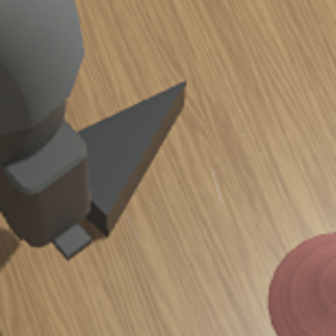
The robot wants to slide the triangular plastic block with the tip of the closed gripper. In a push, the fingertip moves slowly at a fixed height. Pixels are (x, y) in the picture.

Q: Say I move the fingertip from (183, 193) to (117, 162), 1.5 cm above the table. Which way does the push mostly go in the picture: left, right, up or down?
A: left

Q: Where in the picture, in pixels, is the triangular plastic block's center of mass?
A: (111, 160)

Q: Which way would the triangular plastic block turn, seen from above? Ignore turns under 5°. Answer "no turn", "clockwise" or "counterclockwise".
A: no turn
